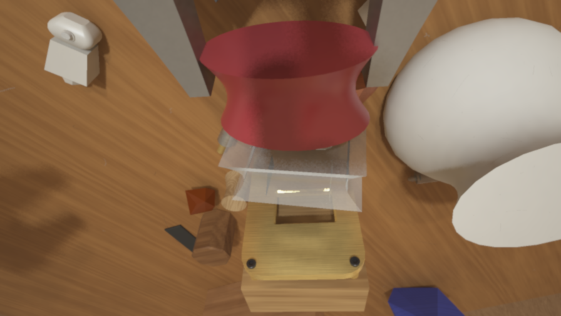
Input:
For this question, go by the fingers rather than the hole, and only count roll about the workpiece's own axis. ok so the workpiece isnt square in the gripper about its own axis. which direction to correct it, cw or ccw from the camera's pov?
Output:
ccw
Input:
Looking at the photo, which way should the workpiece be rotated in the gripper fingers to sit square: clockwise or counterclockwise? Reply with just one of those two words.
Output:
counterclockwise
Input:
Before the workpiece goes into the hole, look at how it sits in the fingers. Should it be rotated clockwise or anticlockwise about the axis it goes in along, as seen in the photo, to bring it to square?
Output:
It should be rotated anticlockwise.
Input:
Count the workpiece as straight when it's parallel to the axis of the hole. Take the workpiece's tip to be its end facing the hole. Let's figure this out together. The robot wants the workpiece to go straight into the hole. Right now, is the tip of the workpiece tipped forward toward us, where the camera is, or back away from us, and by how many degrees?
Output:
Back away from us, 3 degrees.
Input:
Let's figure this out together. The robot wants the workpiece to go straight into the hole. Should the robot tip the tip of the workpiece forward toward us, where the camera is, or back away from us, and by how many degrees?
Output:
Forward toward us, 3 degrees.
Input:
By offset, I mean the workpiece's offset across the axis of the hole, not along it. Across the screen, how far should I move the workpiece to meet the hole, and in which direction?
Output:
1 mm to the right
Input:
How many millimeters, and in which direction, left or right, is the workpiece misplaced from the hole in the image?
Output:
1 mm, left
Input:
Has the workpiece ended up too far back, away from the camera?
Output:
No
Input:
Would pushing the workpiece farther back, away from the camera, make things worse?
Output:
No
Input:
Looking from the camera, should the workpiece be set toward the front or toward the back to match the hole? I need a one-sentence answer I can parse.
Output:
It should be set toward the back.
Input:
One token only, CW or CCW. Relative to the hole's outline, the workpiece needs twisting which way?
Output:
CCW
